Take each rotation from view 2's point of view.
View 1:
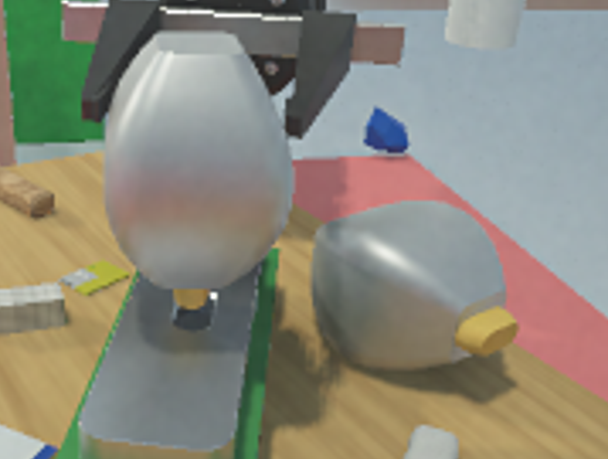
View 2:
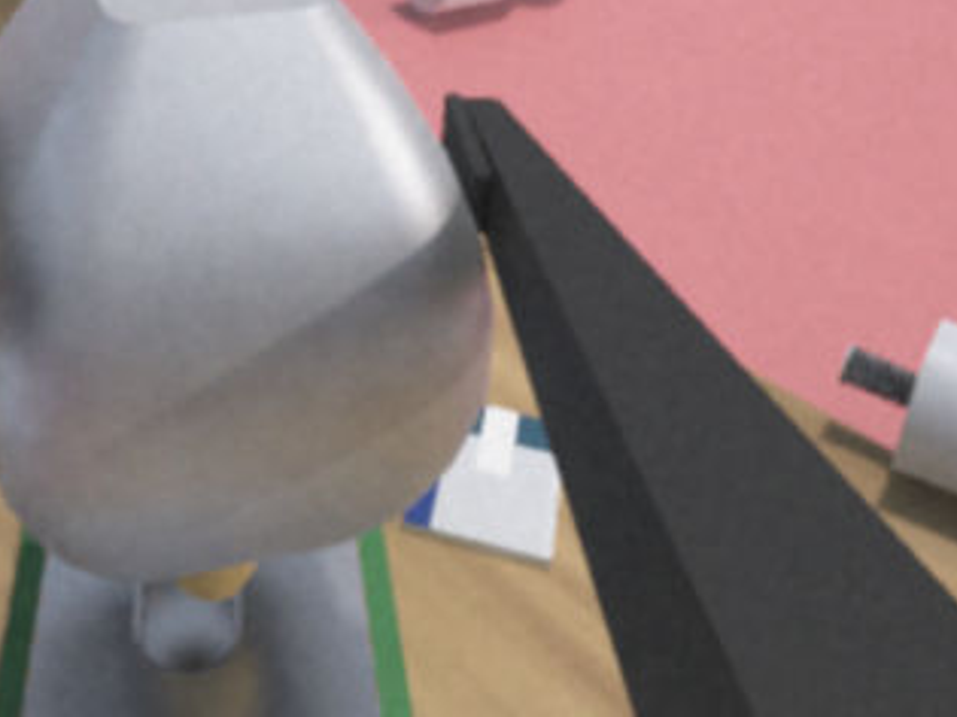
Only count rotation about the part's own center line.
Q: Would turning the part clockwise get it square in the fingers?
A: Yes
